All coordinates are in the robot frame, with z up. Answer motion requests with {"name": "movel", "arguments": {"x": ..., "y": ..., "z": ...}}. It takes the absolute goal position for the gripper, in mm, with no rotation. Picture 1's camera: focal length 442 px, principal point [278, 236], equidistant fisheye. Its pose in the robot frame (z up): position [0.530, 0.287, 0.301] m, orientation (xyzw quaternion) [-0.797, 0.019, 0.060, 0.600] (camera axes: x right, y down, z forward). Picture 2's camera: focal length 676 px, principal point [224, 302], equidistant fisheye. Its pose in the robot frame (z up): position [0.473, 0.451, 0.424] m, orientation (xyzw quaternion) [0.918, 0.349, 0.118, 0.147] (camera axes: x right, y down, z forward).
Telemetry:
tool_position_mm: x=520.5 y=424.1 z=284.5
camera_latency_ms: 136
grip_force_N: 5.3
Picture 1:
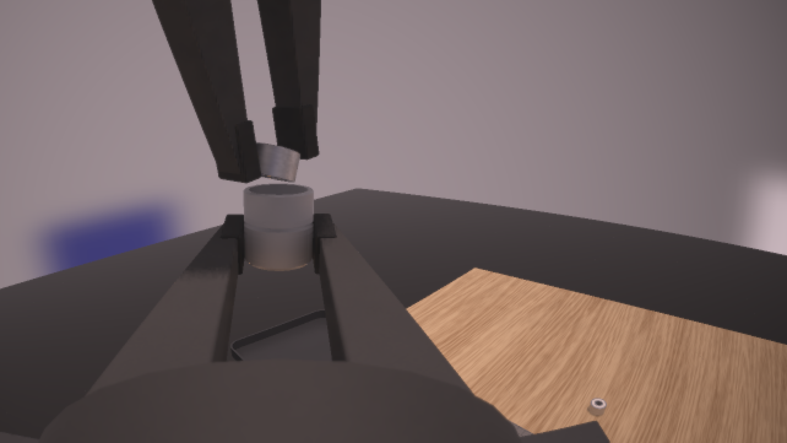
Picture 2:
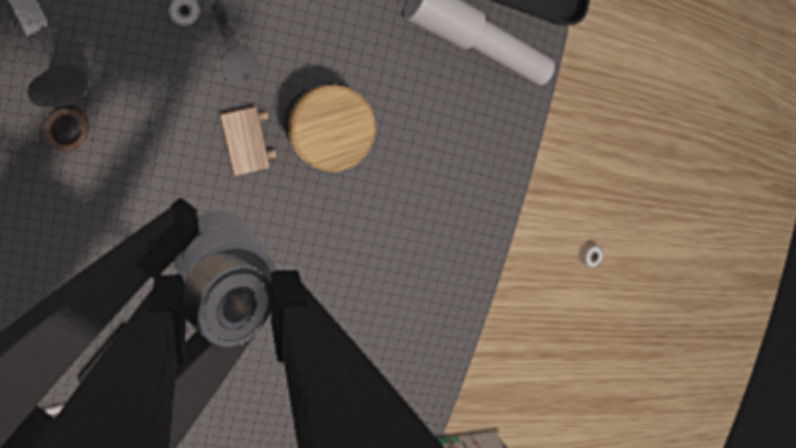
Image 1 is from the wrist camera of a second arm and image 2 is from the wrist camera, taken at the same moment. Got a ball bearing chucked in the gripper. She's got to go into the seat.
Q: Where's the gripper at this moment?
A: x=520.5 y=424.1 z=284.5
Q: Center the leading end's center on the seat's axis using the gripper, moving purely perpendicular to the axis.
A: {"name": "movel", "arguments": {"x": 524.4, "y": 426.7, "z": 284.0}}
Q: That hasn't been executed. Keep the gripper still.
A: {"name": "movel", "arguments": {"x": 520.5, "y": 424.1, "z": 284.5}}
